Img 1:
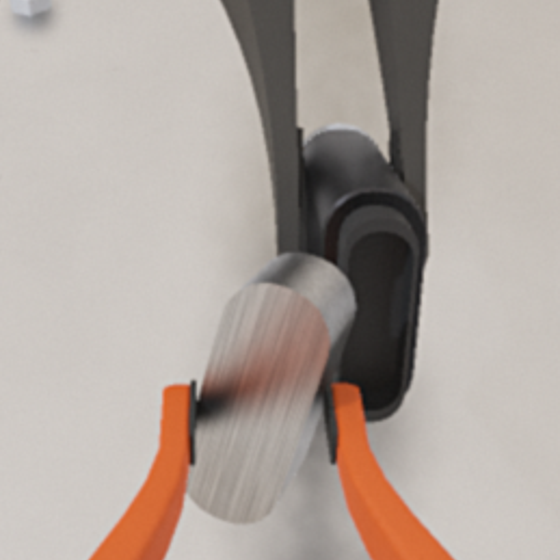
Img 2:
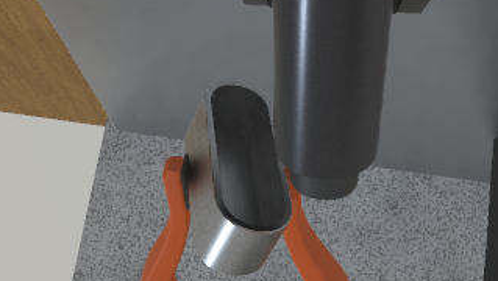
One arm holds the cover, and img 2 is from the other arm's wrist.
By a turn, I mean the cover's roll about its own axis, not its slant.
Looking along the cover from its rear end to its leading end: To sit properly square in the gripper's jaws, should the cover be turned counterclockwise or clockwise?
Counterclockwise
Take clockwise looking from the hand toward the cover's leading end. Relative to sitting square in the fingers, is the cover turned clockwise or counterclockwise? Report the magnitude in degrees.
15° clockwise
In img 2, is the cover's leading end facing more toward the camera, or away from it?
Toward
